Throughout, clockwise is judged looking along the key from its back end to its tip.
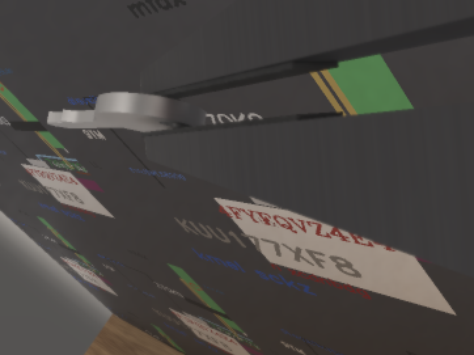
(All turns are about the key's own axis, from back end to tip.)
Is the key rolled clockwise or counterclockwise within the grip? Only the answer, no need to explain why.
Clockwise

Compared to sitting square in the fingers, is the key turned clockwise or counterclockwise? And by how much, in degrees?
Clockwise, 15.8°

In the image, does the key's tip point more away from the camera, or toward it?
Away
